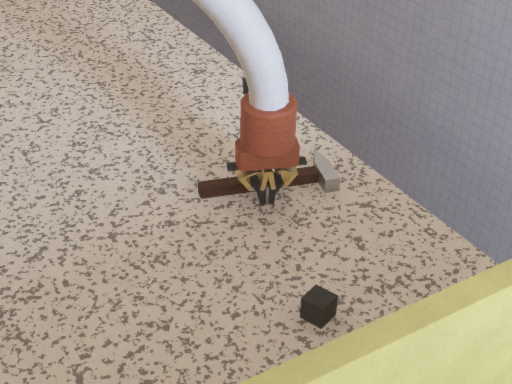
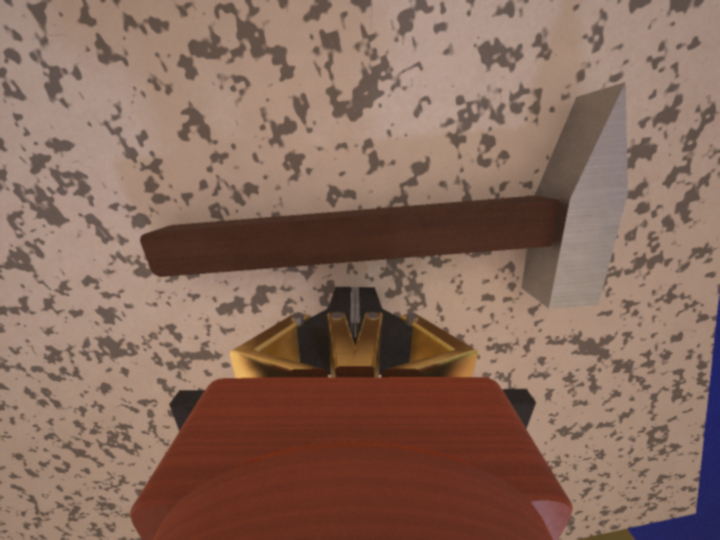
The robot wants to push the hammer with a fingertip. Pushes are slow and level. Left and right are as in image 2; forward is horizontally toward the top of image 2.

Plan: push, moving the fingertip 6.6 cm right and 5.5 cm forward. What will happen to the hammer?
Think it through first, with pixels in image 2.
The push goes from (355, 307) to (504, 194).
In image 2, it goes mostly right.
The center of mass is at (544, 227). Projected to the push's height, it's at (535, 224).
The push's line passes above the center of mass.
Pushing right, above the center of mass, turns it clockwise.
Answer: It slides, and turns clockwise by about 50° (seen from above).

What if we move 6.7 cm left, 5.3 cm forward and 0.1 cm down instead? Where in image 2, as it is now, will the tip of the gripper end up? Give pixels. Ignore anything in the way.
(201, 200)

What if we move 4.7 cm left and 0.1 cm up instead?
(262, 308)

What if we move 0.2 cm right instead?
(359, 307)
